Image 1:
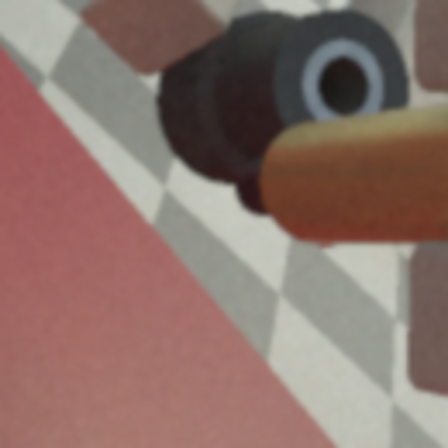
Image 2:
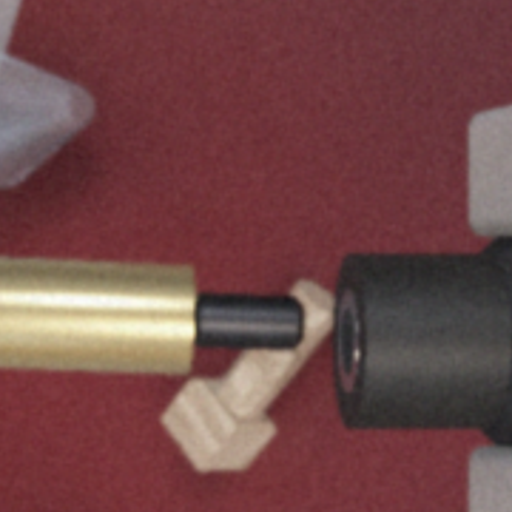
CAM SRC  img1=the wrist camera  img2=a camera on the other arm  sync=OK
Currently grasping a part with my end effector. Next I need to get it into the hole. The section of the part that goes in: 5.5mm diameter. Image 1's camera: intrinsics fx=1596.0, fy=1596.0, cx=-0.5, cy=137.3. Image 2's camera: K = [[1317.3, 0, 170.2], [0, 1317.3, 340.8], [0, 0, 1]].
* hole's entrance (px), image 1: (343, 86)
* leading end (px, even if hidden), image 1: (256, 187)
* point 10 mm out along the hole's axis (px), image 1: (403, 77)
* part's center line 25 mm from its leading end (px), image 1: (403, 176)
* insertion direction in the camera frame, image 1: [-0.35, 0.05, 0.94]
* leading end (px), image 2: (302, 323)
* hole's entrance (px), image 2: (348, 341)
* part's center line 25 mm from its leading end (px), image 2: (46, 314)
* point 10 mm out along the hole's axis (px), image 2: (233, 341)
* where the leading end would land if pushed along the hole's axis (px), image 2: (319, 323)
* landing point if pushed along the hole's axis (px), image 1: (247, 187)
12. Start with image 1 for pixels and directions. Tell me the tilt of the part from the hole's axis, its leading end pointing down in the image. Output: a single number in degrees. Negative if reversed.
1
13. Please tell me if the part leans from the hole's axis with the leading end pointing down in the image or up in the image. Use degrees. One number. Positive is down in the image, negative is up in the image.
1
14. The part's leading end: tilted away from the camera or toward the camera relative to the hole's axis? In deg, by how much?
away, 2°
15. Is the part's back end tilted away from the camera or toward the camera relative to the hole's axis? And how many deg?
toward, 2°
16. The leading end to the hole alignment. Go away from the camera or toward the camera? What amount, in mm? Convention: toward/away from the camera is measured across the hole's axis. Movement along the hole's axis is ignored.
away, 12 mm
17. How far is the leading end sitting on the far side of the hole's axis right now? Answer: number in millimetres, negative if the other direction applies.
-12
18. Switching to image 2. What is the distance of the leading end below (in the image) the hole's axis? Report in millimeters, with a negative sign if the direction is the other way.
-2
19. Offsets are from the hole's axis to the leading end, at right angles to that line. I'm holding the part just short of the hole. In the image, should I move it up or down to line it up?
down
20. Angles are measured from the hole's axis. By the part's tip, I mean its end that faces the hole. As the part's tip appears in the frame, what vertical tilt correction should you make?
Tip tilted up
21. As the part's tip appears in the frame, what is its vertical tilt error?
Tip tilted down
